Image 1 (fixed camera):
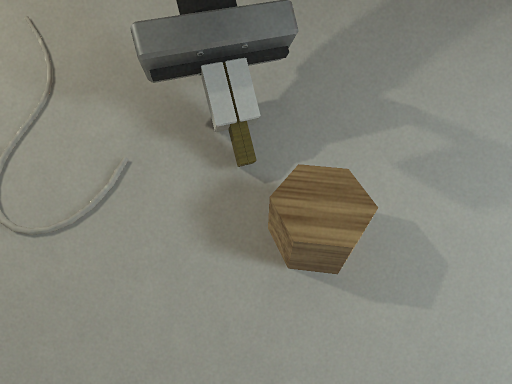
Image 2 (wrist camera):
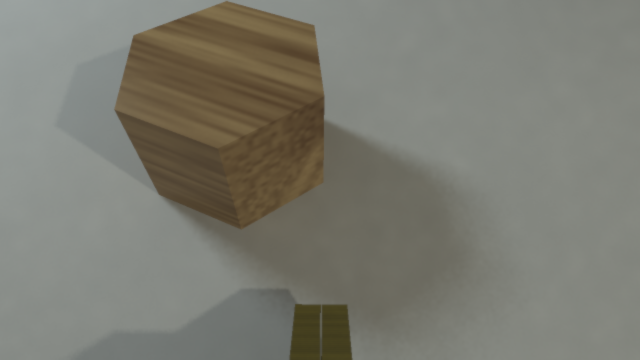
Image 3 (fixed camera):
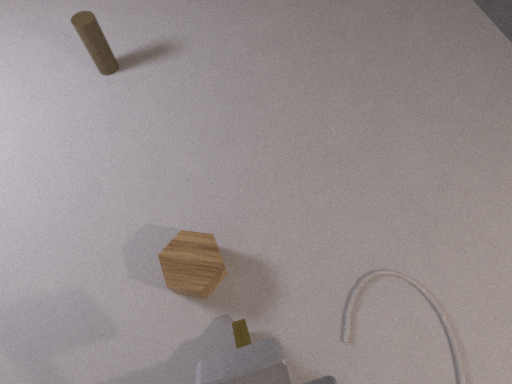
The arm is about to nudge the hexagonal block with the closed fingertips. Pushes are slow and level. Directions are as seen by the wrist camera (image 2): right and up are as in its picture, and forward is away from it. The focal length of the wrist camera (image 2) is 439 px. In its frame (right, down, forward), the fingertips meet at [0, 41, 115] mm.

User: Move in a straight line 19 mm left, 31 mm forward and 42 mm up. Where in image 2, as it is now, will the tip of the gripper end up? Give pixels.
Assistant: [263, 176]

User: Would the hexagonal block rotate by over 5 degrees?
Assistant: No
